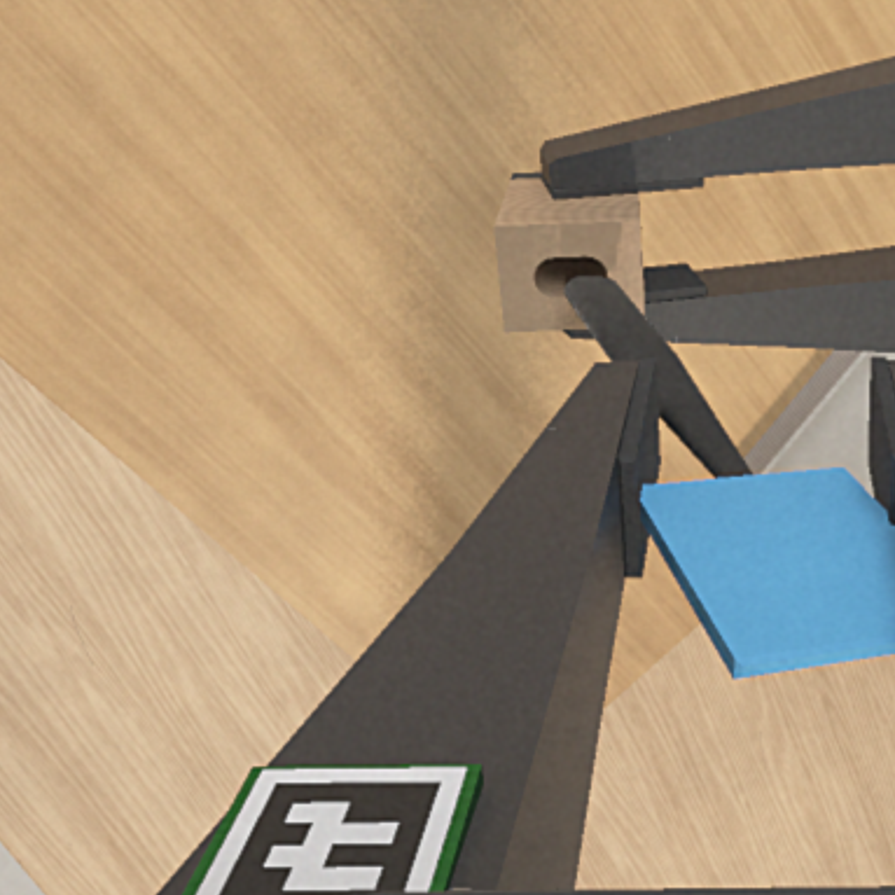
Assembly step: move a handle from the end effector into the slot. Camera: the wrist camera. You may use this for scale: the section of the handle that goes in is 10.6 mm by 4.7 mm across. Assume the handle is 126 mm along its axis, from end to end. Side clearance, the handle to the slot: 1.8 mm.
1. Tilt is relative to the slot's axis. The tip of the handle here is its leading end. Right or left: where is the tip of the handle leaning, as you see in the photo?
left
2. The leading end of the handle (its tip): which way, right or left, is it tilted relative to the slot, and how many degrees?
Left, 15°
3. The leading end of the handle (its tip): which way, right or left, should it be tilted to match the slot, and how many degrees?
Right, 15°
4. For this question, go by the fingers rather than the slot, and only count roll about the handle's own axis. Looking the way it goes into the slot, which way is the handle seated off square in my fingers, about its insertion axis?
Clockwise
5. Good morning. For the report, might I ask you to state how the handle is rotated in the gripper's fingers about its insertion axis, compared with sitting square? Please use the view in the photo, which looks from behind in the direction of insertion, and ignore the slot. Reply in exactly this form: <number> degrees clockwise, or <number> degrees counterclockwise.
6 degrees clockwise
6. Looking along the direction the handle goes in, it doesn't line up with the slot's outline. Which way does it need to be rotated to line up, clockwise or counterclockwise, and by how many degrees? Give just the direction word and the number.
counterclockwise 6
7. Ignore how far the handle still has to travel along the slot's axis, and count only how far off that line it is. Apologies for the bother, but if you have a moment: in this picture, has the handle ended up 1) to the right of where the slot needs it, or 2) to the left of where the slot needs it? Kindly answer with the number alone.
1
